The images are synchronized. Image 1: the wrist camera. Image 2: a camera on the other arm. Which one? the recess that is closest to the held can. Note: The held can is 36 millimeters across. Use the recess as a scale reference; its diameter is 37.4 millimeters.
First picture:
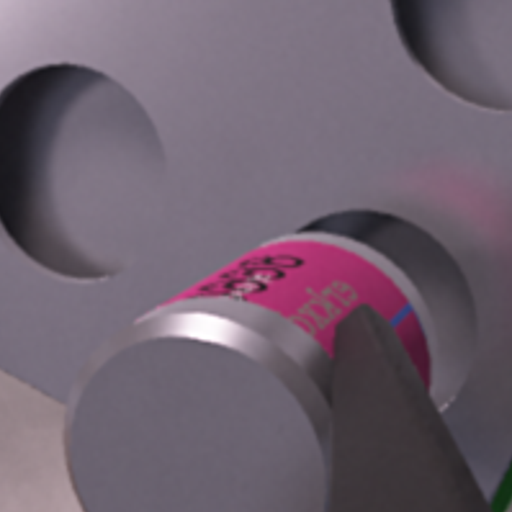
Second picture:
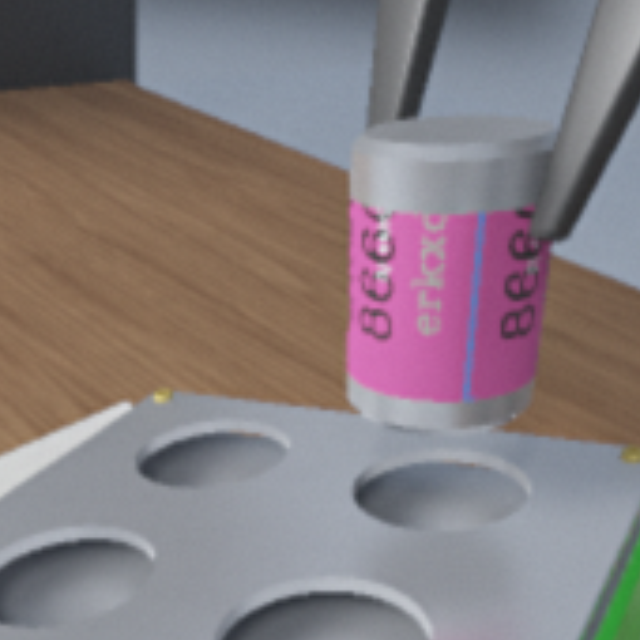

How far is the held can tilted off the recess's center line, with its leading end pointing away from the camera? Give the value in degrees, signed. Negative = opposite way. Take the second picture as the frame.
-1

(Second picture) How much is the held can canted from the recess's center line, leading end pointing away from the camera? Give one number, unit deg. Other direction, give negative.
-1

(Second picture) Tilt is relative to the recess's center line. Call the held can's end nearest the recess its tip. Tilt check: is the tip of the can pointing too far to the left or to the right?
left

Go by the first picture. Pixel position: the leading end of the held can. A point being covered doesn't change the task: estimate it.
[324, 348]

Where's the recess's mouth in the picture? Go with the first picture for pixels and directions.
[363, 324]

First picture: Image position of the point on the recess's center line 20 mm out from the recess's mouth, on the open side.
[324, 354]

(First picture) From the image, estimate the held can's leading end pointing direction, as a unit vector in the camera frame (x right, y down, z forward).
[0.33, -0.29, 0.90]

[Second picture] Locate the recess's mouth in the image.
[439, 487]

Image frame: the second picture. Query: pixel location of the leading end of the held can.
[438, 402]

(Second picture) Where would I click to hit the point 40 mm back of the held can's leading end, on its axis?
[453, 184]

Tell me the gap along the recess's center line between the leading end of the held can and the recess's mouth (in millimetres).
19.1 mm

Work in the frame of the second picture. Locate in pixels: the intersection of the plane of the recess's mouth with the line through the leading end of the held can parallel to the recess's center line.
[436, 488]

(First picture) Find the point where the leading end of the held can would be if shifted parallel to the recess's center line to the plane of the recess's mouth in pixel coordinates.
[361, 320]
